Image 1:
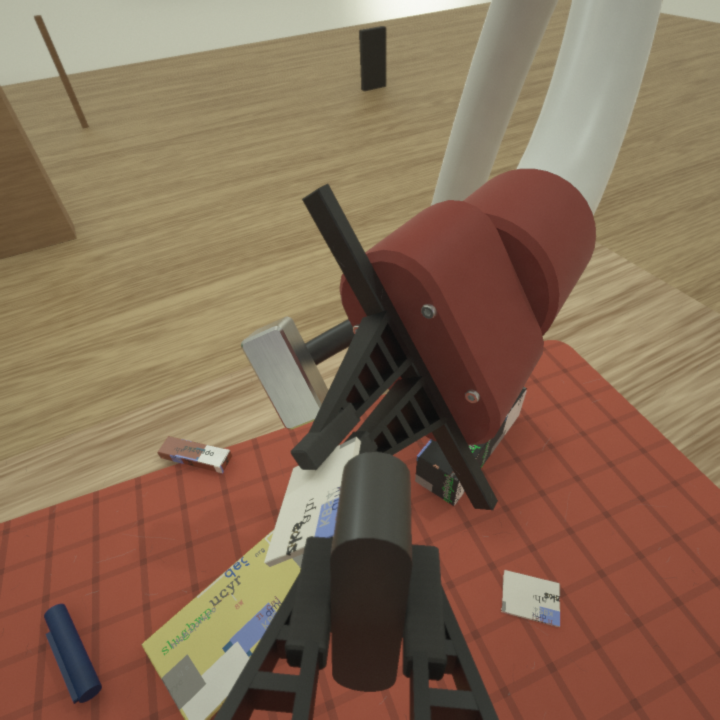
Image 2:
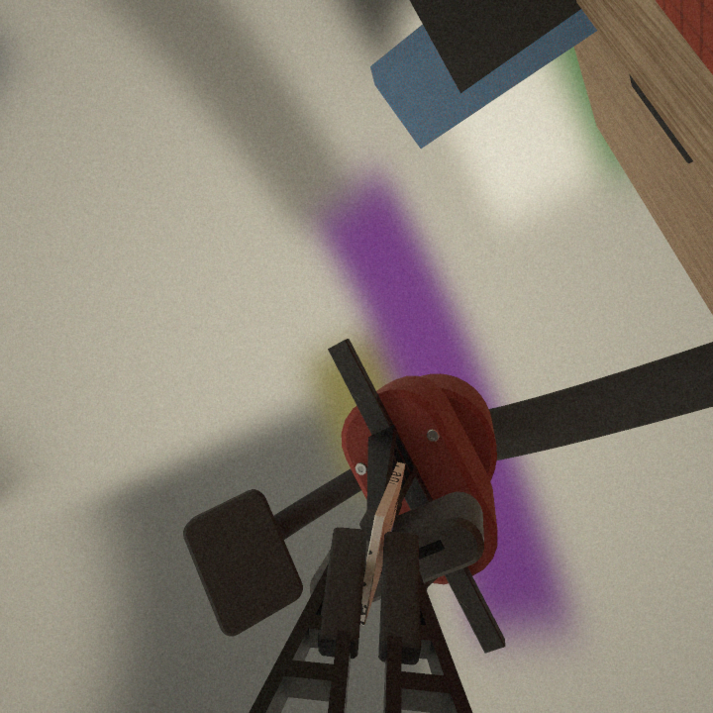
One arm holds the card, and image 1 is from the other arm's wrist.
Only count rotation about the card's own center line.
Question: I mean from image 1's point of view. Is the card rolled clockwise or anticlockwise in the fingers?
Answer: Anticlockwise
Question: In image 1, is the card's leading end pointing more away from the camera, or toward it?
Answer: Toward
